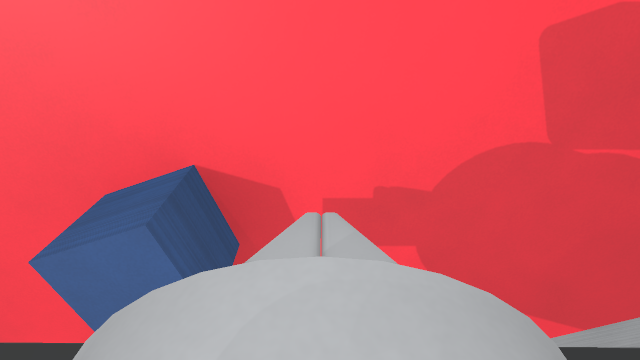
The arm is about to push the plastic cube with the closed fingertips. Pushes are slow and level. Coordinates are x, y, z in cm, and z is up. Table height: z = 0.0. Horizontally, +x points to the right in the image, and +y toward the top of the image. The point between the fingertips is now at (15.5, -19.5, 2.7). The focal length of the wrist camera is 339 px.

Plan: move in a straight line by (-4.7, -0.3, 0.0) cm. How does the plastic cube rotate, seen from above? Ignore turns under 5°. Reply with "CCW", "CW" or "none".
CCW

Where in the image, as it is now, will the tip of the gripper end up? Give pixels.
(150, 228)

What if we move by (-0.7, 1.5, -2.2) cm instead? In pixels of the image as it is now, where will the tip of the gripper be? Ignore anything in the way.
(299, 139)
